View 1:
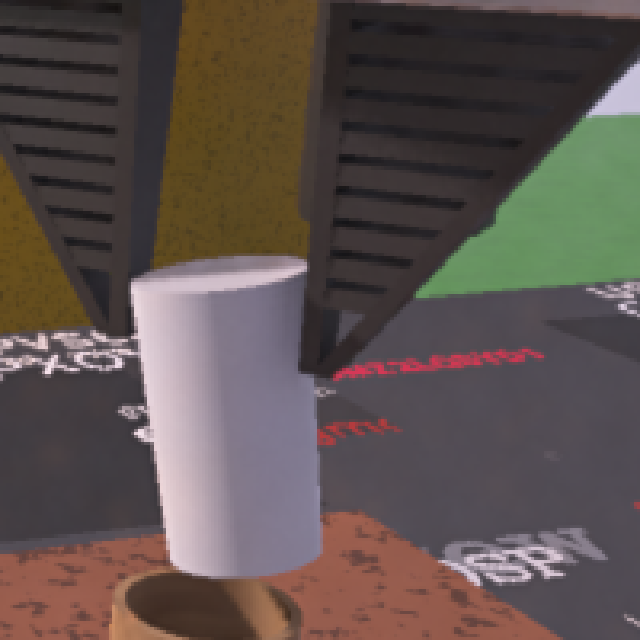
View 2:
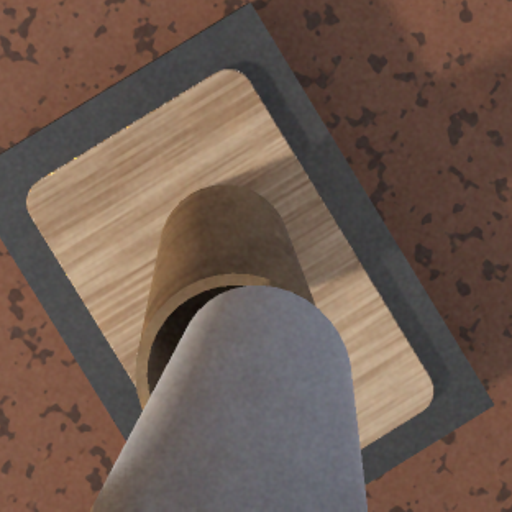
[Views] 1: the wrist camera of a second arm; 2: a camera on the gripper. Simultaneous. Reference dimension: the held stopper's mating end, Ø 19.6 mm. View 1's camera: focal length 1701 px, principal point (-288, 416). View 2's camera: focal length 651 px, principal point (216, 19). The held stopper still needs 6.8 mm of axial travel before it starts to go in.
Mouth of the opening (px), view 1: (206, 605)
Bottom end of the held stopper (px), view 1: (244, 551)
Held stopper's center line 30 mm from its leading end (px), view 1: (222, 320)
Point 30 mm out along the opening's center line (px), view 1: (229, 381)
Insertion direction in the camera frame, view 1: [0.01, 0.94, 0.34]
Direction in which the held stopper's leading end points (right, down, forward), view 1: [0.16, 0.96, 0.23]
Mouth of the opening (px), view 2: (234, 372)
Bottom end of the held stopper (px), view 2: (263, 371)
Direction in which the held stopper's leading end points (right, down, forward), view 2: [0.17, -0.02, 0.98]
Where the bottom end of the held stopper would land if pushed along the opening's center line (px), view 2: (258, 339)
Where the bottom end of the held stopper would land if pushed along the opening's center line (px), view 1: (239, 600)

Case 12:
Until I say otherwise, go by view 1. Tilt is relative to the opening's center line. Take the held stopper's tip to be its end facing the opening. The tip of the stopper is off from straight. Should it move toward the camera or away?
away

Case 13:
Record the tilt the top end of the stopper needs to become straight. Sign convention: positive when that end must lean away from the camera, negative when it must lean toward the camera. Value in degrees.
-3.4°

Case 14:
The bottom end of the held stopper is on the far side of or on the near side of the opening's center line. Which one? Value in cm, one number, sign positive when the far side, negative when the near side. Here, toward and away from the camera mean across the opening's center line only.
0.26

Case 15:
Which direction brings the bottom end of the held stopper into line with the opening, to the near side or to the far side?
Near side

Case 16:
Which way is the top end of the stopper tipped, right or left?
It's tipped left.

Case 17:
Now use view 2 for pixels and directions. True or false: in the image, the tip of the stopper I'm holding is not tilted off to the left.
True

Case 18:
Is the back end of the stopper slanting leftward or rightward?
It slants leftward.
